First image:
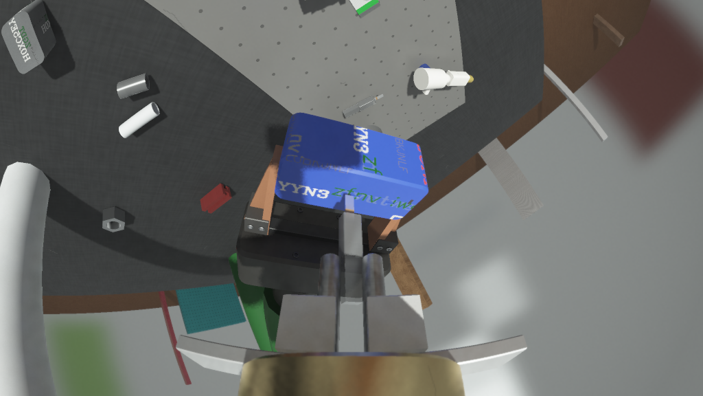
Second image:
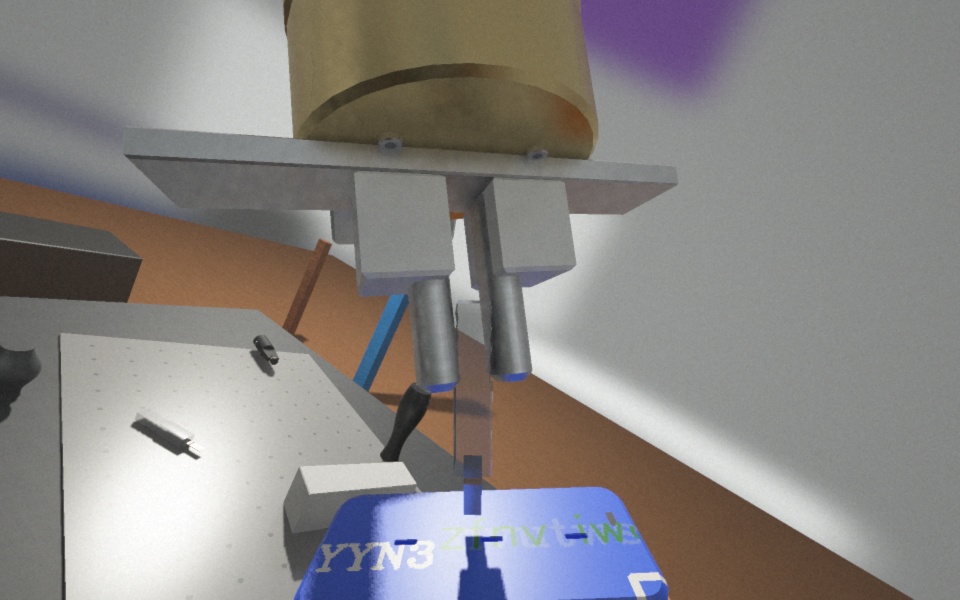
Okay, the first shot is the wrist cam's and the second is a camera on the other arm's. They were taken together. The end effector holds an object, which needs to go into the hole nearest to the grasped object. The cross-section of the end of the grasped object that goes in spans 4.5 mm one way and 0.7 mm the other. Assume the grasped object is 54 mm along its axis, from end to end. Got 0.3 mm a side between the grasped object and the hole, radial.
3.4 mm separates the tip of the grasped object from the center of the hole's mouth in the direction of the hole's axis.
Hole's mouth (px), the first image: (354, 196)
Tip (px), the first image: (349, 195)
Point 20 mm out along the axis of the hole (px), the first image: (354, 230)
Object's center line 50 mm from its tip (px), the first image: (351, 293)
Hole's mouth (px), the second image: (491, 539)
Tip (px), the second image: (472, 514)
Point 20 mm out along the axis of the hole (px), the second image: (490, 463)
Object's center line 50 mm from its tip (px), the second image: (473, 319)
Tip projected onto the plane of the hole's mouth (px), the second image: (472, 526)
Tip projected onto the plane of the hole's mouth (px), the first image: (349, 190)
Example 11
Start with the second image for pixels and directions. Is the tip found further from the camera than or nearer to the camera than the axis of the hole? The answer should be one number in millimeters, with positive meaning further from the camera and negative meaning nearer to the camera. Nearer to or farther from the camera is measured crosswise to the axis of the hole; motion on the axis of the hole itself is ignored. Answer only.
4.5
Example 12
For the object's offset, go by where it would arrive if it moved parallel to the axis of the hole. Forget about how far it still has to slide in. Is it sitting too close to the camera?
No
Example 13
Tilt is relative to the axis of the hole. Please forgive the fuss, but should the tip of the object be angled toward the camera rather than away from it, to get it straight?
No
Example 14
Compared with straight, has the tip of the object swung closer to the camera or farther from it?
closer
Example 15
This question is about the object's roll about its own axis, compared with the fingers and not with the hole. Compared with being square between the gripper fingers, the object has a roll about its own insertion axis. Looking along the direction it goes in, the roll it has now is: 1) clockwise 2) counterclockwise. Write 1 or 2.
1
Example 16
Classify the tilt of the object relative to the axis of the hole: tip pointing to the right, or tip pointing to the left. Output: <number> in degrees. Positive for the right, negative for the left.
-2
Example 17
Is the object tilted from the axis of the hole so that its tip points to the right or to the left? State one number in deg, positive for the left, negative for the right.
2
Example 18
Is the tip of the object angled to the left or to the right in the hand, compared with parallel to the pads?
Left
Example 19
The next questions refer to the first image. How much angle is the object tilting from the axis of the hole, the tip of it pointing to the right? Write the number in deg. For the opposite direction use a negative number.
-2
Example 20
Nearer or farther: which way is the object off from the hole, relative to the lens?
Nearer
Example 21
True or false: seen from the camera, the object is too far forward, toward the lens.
True
